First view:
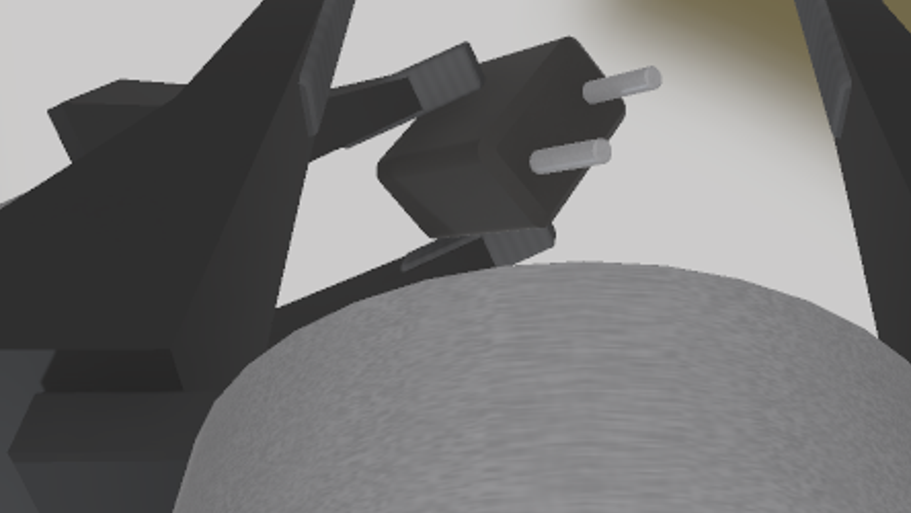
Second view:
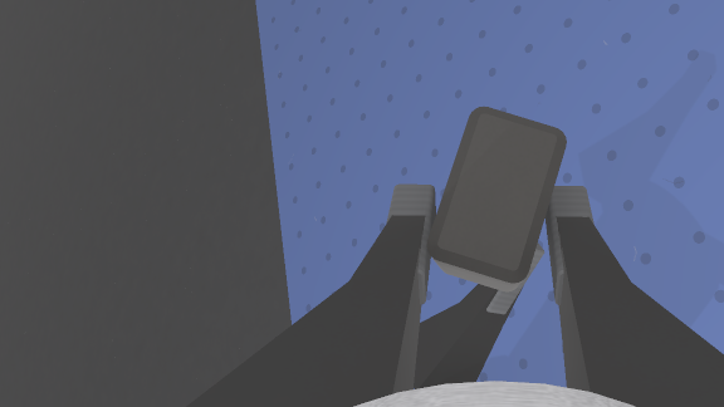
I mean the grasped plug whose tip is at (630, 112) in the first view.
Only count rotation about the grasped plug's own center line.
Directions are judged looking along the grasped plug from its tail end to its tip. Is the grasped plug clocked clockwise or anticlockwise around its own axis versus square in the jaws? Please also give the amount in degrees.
clockwise, 17°

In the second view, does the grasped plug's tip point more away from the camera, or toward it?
away
